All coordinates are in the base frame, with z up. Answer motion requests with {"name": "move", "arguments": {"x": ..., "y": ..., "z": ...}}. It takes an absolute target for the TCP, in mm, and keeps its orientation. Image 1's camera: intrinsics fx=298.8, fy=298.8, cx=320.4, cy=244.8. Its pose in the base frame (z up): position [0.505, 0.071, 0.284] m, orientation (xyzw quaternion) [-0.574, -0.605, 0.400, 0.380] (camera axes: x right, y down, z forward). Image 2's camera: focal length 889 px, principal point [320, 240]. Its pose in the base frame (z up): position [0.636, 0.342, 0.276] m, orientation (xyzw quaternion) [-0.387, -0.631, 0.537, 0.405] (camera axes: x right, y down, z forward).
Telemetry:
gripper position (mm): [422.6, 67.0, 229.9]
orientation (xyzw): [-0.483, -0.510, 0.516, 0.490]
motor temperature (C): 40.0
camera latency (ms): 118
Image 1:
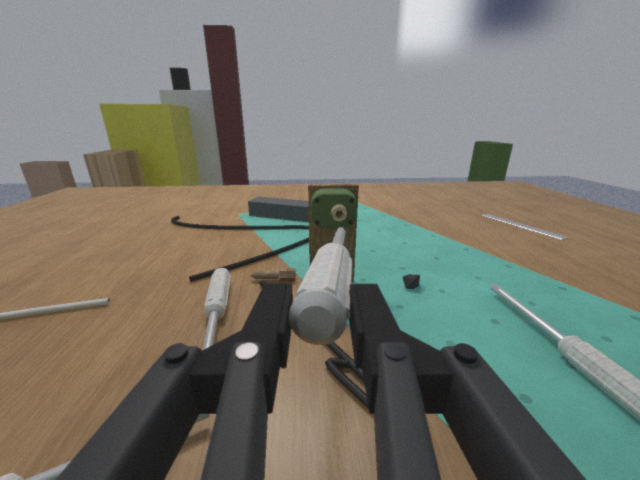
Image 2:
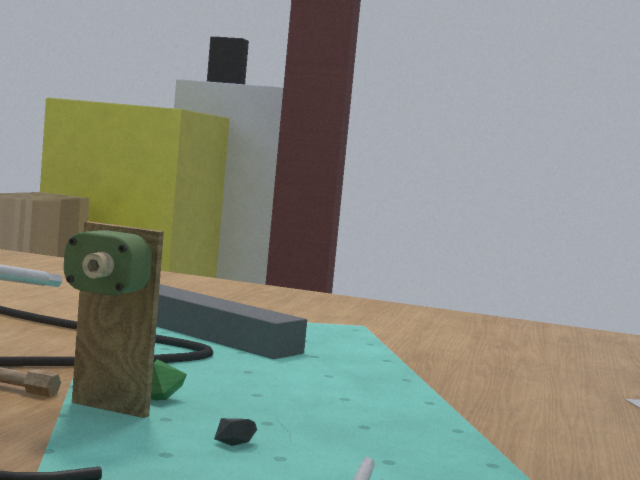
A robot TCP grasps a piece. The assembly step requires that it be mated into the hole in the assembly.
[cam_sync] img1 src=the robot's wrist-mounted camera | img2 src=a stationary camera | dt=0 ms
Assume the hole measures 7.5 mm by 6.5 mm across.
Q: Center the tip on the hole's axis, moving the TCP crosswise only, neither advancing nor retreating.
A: {"name": "move", "arguments": {"x": 422.6, "y": 67.2, "z": 234.5}}
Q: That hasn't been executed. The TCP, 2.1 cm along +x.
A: {"name": "move", "arguments": {"x": 443.6, "y": 67.0, "z": 229.9}}
